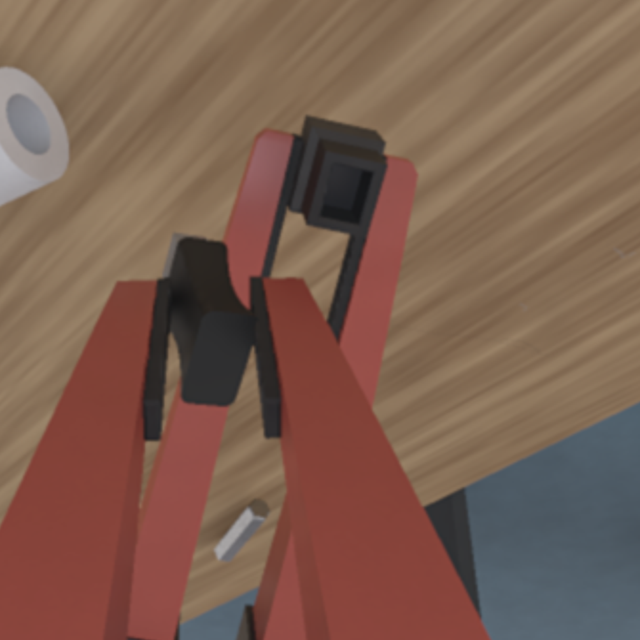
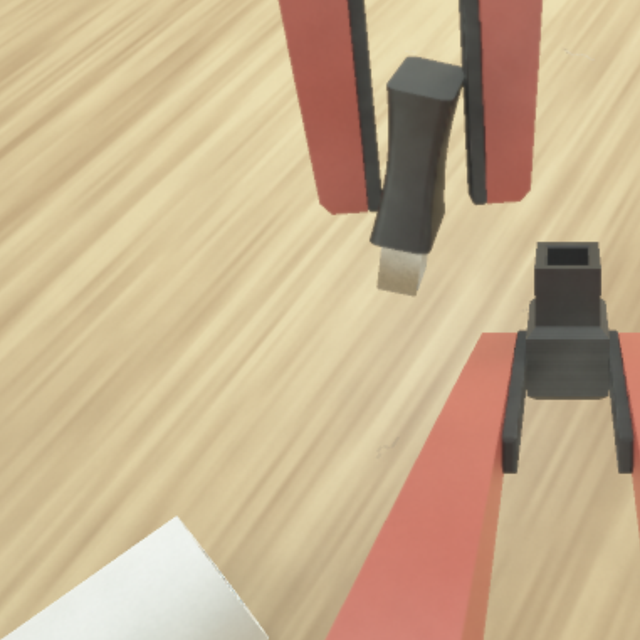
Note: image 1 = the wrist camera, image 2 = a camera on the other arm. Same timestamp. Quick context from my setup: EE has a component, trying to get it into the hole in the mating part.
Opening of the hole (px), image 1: (346, 195)
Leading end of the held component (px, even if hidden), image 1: (183, 254)
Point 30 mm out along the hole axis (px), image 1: (378, 254)
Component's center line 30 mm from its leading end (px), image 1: (218, 356)
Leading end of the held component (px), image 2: (401, 280)
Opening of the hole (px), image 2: (567, 255)
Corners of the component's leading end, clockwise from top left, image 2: (388, 264), (424, 271), (415, 296), (377, 289)
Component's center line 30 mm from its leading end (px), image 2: (427, 85)
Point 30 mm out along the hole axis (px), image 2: (567, 70)
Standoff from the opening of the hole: 1.7 mm
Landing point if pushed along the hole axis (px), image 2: (402, 290)
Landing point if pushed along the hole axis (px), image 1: (183, 251)
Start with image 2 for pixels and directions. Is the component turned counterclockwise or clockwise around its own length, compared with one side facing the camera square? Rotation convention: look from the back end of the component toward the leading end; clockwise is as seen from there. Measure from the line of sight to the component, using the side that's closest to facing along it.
Clockwise
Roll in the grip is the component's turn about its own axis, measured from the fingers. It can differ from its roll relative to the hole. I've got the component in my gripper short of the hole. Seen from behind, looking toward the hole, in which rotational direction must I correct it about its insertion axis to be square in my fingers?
Counter-clockwise
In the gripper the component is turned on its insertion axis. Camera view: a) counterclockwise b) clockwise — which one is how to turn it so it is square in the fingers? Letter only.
a
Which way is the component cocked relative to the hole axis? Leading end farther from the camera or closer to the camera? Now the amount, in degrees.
Farther, 9°
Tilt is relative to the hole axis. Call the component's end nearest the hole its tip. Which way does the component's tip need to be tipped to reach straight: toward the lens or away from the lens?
Toward the lens, by 9°.
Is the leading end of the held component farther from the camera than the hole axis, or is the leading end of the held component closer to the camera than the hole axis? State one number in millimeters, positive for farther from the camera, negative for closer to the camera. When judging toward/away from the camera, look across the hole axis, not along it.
-13.2
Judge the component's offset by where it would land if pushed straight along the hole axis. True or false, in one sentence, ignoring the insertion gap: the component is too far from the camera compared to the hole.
False, it is not too far from the camera.
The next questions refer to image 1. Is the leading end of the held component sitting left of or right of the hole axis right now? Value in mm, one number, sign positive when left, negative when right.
+29.1
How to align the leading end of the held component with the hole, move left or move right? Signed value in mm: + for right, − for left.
+29.1
